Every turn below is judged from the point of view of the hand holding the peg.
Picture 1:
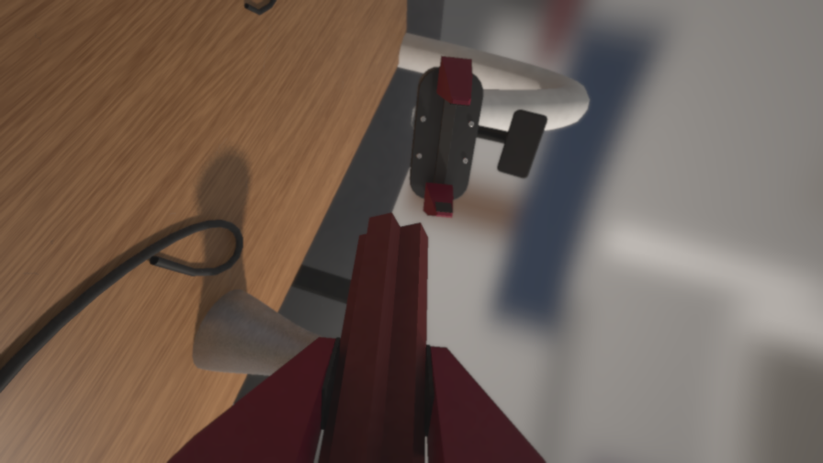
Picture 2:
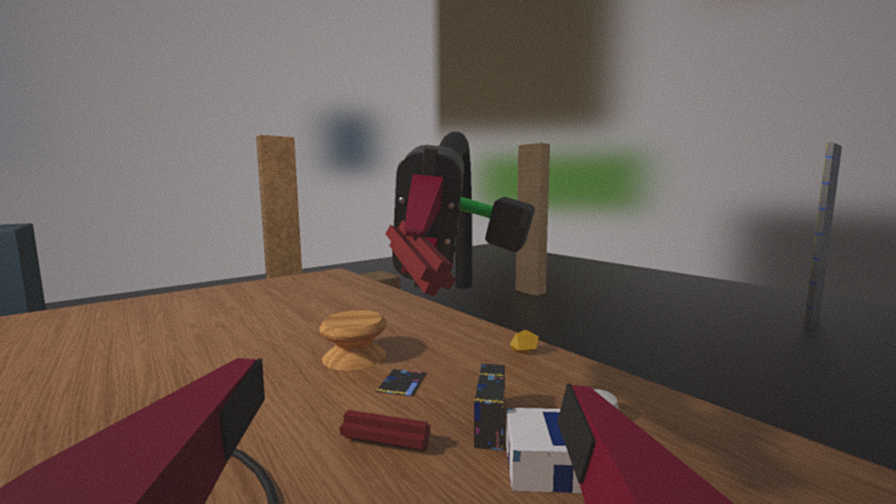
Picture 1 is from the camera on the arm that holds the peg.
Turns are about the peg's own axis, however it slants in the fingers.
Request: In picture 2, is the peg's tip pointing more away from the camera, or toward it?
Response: Toward

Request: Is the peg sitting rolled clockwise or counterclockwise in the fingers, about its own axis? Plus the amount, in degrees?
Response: Counterclockwise, 26°
